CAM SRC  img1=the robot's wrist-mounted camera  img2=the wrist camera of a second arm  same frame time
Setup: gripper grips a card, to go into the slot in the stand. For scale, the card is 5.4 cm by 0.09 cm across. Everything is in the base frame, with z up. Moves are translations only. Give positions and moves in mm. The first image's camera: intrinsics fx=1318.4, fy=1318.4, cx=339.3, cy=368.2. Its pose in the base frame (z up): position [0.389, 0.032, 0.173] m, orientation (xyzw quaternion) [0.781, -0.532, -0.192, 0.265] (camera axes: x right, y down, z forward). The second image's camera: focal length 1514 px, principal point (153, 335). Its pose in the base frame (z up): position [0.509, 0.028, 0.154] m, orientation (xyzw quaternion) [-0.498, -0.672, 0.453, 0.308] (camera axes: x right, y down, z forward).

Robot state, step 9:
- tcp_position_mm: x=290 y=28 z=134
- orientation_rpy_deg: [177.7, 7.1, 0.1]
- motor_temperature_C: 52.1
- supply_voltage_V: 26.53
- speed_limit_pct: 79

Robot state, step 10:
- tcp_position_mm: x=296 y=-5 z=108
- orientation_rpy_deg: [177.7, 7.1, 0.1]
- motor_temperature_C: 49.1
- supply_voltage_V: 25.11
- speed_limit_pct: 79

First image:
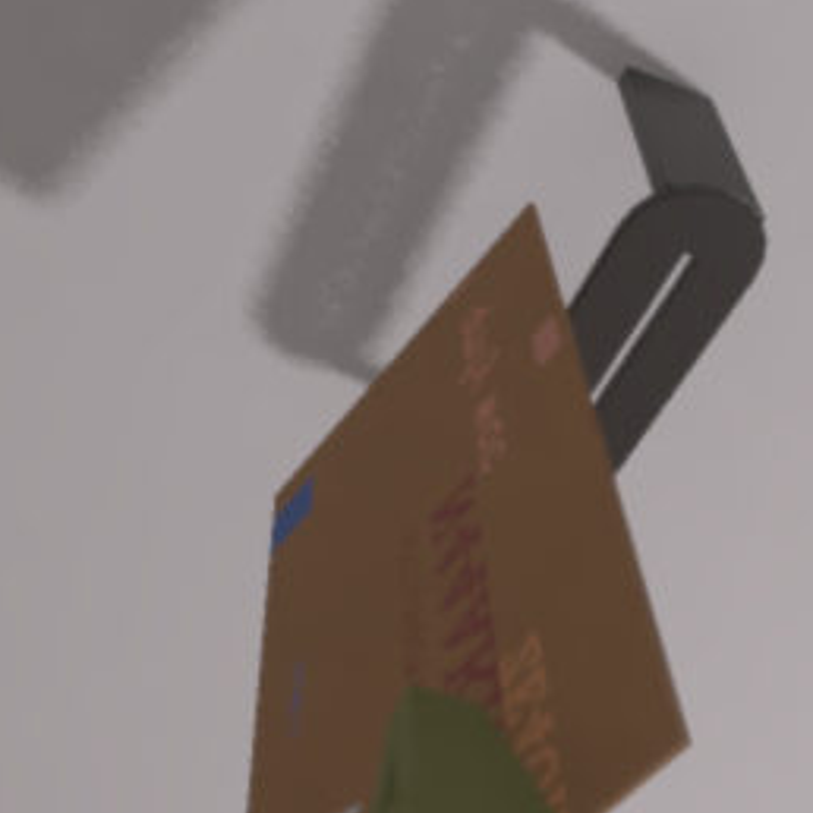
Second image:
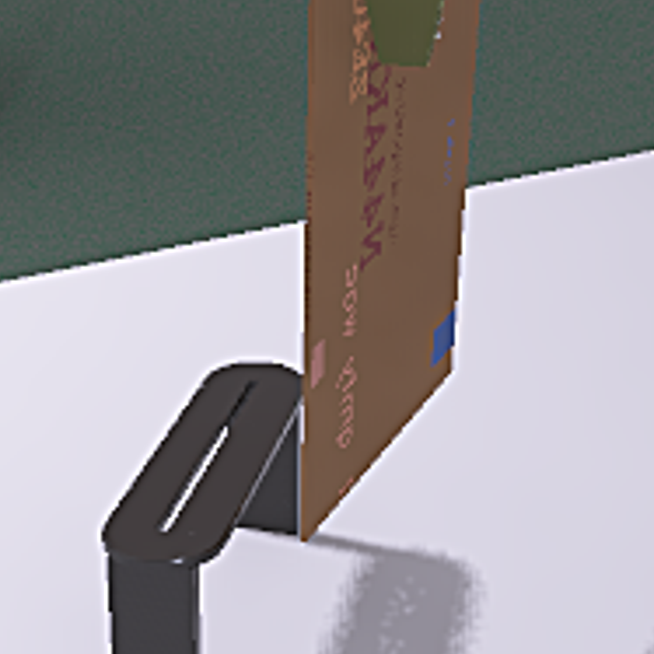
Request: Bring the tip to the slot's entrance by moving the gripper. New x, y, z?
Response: x=294 y=-34 z=104

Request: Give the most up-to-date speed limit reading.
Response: 79%

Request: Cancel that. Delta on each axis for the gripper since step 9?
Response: x=6 y=-33 z=-26

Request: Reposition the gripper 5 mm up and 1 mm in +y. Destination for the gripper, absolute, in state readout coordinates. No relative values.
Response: x=296 y=-4 z=113
